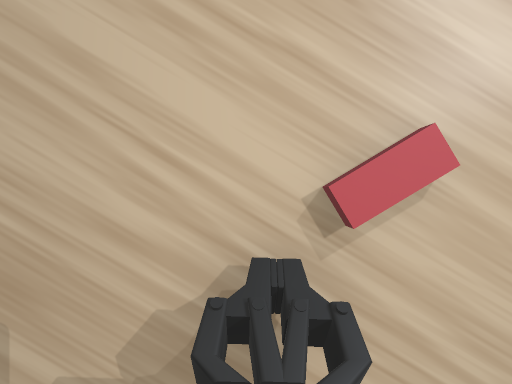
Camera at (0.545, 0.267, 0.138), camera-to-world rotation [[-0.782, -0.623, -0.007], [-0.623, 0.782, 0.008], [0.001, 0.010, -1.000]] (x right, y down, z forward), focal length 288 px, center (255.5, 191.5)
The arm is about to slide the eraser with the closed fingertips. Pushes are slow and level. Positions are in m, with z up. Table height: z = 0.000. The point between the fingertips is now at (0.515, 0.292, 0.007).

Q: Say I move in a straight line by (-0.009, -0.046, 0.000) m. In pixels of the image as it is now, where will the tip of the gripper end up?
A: (354, 204)

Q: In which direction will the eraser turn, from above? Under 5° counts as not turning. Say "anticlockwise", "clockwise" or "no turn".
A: no turn
